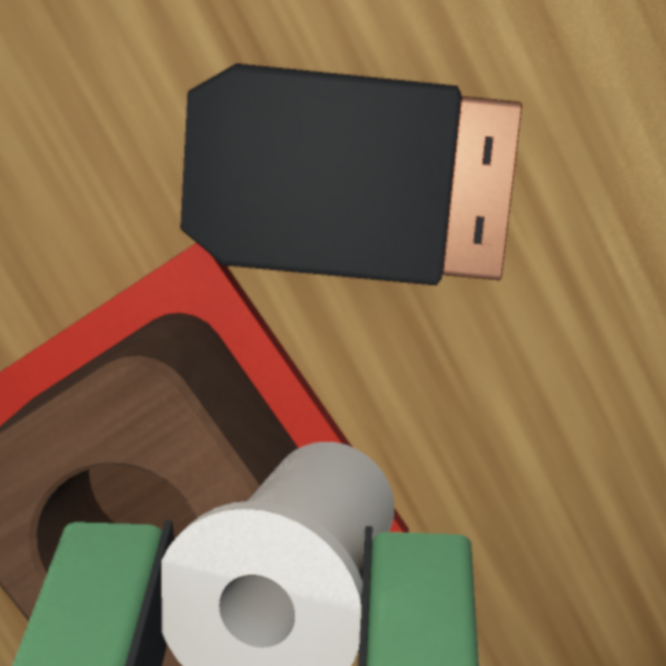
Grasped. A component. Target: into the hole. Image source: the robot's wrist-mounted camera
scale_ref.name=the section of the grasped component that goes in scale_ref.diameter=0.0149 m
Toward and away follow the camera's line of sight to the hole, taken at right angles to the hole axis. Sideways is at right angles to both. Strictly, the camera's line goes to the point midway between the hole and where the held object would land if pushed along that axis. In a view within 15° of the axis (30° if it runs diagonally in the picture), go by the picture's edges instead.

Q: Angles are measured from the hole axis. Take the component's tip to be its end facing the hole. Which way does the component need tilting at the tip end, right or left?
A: Left
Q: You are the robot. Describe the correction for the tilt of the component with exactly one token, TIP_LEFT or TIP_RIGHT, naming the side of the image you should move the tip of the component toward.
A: TIP_LEFT
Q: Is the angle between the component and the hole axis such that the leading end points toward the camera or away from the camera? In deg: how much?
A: 5° toward
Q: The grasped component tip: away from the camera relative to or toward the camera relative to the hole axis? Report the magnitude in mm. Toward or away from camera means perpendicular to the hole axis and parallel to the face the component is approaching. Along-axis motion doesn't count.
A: 15 mm toward
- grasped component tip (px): (331, 503)
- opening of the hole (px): (116, 544)
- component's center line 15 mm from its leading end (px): (292, 559)
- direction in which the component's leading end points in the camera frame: [0.20, -0.23, 0.95]
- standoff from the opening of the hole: 2 mm
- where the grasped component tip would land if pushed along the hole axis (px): (332, 497)
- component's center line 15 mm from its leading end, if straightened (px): (322, 558)
